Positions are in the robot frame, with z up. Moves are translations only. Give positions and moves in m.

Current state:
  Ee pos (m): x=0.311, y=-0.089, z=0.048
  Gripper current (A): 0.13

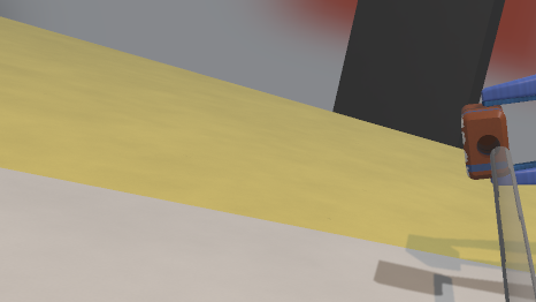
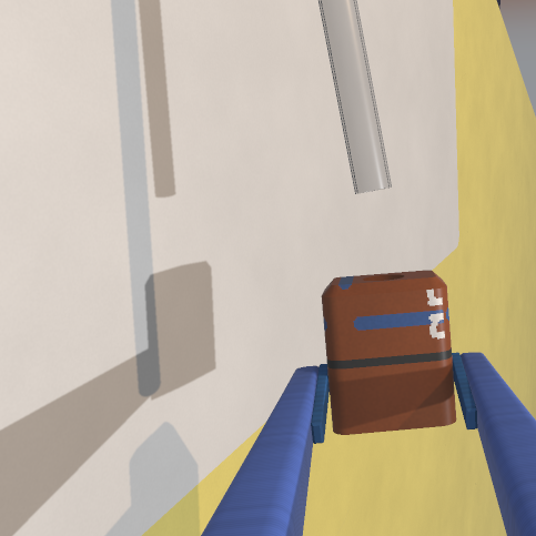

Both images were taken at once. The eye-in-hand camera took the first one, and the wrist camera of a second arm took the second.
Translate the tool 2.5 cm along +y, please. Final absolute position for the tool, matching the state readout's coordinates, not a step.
x=0.311, y=-0.064, z=0.048
